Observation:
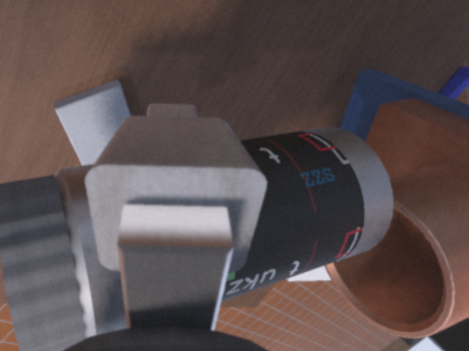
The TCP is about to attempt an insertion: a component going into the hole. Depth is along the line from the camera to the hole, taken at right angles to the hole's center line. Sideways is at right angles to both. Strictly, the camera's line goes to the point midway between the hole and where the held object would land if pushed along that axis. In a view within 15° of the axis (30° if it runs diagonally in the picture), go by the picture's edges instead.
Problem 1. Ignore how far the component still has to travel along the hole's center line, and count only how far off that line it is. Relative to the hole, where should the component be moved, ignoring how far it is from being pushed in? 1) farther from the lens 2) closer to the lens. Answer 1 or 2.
1
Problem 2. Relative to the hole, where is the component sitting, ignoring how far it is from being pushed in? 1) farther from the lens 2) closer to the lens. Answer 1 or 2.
2
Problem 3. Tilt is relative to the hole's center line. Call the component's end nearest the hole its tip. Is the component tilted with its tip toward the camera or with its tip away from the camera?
It's tilted 4° with its tip away from the camera.
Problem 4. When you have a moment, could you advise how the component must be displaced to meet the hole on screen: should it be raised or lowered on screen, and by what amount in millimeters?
Lowered, 25.9 mm
